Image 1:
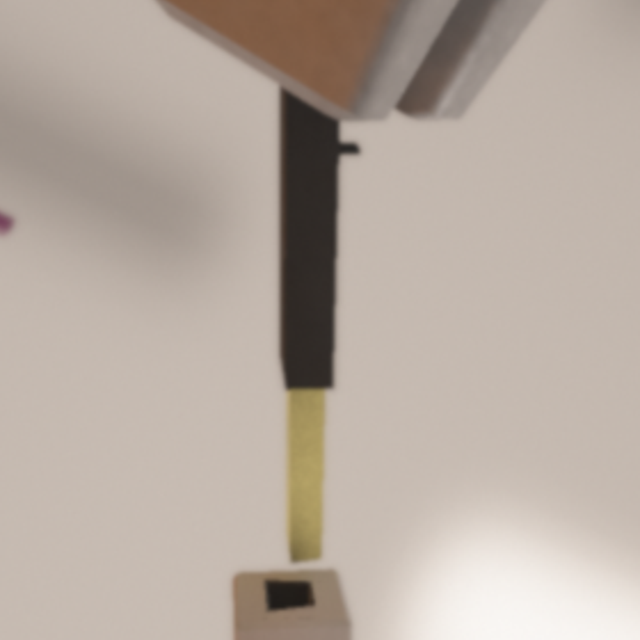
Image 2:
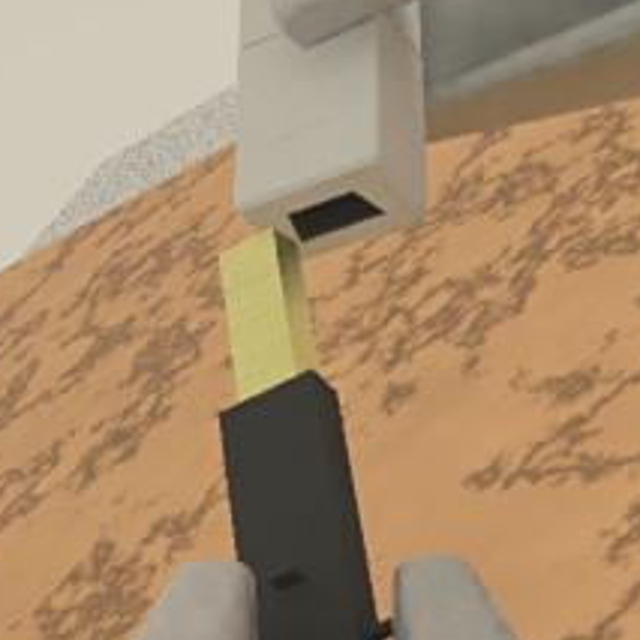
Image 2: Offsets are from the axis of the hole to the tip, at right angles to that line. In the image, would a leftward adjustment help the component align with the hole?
No

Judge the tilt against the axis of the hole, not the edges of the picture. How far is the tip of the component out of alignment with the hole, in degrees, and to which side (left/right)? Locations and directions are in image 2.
7 degrees, left

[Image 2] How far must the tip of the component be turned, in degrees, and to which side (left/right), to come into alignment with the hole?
7 degrees, right

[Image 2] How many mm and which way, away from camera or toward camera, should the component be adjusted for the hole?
2 mm toward the camera.

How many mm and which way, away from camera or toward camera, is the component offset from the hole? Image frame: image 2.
2 mm away from the camera.

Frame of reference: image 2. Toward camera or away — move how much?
2 mm toward the camera.

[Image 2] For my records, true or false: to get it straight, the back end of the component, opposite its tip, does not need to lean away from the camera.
False

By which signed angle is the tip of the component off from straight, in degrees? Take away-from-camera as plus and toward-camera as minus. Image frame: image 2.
+6°

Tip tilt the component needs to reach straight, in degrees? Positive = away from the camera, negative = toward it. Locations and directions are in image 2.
-6°
